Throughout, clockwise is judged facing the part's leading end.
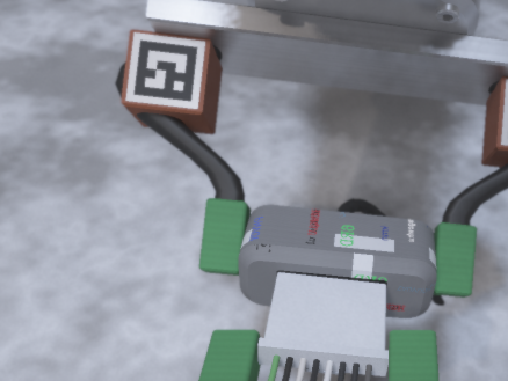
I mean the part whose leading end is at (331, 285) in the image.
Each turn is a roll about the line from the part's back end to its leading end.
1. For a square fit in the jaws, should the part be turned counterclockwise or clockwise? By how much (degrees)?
clockwise, 9°
